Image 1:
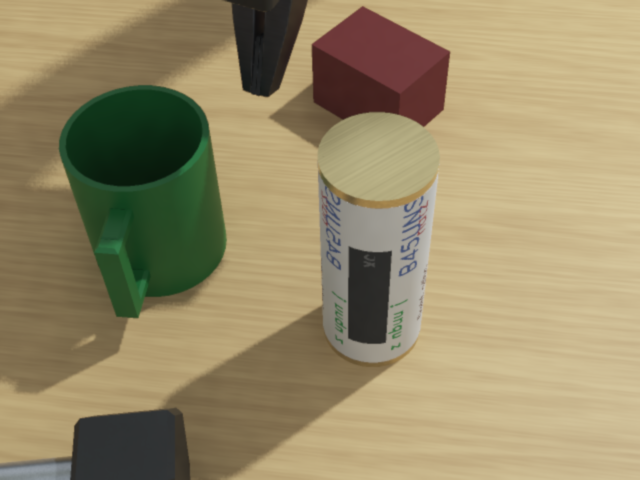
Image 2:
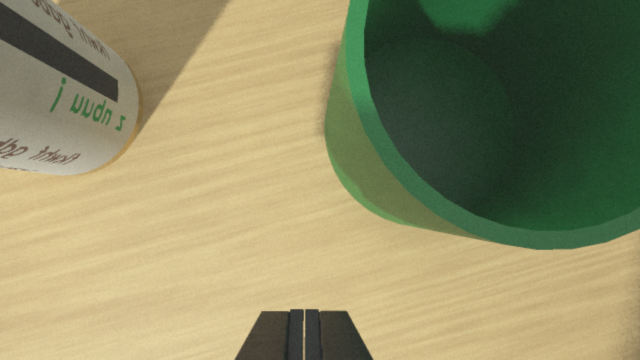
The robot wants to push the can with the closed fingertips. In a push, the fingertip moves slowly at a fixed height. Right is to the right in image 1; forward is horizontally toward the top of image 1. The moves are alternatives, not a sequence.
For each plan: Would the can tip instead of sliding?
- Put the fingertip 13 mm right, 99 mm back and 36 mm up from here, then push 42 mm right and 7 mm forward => Yes
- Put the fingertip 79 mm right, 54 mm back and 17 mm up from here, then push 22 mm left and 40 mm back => Yes
